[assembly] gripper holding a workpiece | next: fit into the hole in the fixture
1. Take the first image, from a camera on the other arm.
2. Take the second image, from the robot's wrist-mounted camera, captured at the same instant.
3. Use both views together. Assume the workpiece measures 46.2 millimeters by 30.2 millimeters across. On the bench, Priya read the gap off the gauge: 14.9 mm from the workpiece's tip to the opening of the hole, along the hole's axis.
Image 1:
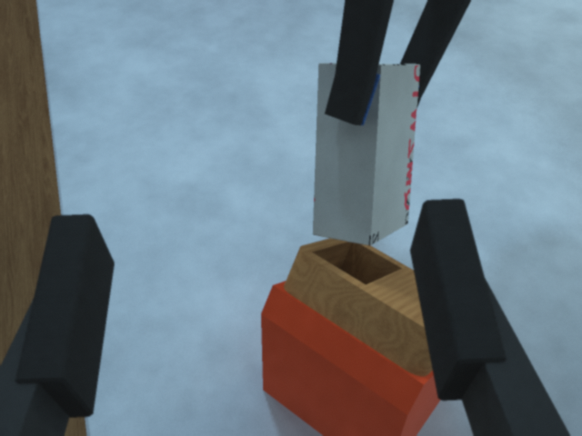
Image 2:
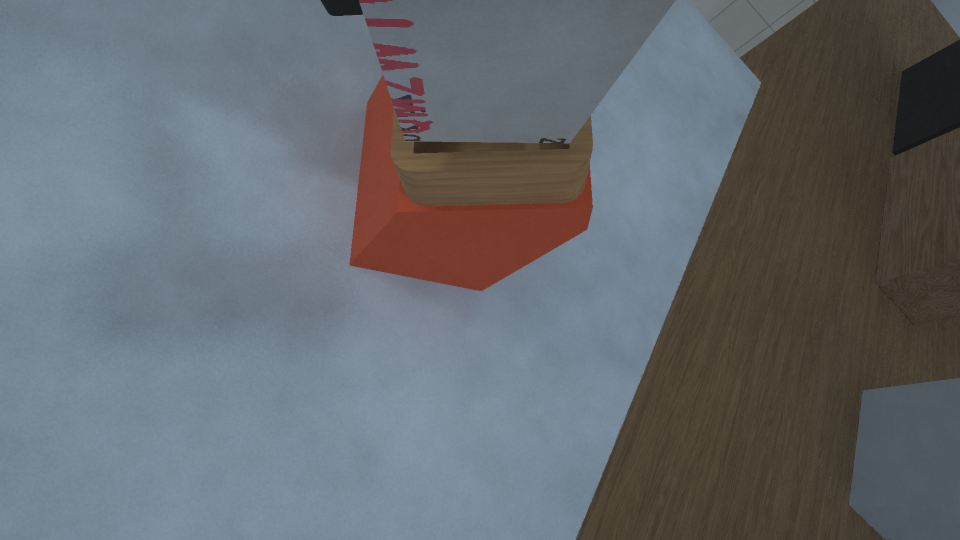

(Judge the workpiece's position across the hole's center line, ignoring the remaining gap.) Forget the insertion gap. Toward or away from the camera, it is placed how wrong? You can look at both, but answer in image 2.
Too much toward the camera
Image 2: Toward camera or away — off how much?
5.2 mm toward the camera.
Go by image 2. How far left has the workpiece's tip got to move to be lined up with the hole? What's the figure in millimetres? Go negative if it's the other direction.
-0.4
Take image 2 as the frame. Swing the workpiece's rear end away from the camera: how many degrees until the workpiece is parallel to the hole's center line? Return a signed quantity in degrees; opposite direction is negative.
19
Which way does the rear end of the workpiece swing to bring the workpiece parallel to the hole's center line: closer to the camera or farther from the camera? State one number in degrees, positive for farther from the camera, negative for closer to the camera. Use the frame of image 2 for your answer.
19
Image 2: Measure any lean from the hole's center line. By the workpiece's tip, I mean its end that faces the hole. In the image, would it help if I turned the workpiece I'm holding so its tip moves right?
Yes
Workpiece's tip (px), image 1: (362, 229)
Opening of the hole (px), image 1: (358, 260)
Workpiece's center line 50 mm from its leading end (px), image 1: (367, 128)
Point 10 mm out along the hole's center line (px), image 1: (366, 243)
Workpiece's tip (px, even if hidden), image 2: (487, 89)
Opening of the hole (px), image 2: (490, 108)
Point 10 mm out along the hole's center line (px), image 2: (489, 86)
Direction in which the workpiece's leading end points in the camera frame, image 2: [-0.04, 0.05, 1.00]
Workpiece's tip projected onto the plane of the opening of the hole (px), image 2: (490, 122)
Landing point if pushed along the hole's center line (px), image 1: (350, 255)
